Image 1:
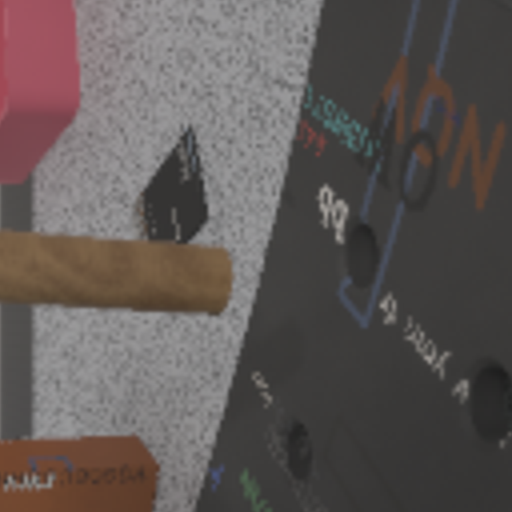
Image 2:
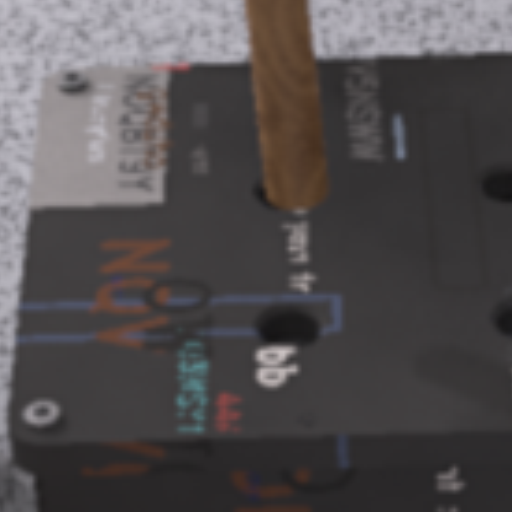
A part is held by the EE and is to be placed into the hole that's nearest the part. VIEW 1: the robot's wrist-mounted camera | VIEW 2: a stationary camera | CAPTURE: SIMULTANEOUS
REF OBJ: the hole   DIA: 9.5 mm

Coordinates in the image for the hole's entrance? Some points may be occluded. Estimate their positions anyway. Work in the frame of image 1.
(356, 256)
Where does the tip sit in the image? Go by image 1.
(218, 280)
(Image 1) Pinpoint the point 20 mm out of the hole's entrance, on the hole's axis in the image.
(233, 255)
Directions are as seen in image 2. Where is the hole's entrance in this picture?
(290, 325)
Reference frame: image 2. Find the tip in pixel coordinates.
(297, 191)
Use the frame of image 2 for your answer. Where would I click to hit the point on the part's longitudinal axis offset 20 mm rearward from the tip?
(285, 83)
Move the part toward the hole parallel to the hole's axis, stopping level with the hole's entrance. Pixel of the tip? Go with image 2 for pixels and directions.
(303, 312)
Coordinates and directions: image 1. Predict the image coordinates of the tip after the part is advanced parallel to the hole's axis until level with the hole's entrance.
(363, 279)
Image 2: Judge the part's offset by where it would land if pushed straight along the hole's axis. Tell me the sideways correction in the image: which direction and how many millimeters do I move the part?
Left, 2 mm
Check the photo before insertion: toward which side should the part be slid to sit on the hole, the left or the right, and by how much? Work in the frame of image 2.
The left, 2 mm
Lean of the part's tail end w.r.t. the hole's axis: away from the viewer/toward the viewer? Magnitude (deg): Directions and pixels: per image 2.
2 degrees toward
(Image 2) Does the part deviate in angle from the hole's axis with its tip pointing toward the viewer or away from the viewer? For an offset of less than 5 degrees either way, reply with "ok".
ok
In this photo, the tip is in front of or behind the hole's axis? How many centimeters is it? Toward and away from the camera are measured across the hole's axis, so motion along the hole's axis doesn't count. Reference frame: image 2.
0.3 cm behind
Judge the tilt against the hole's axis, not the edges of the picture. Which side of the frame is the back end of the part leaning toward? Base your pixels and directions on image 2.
Left
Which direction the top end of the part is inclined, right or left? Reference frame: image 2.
It is inclined to the left.
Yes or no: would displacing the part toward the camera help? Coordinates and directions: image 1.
No
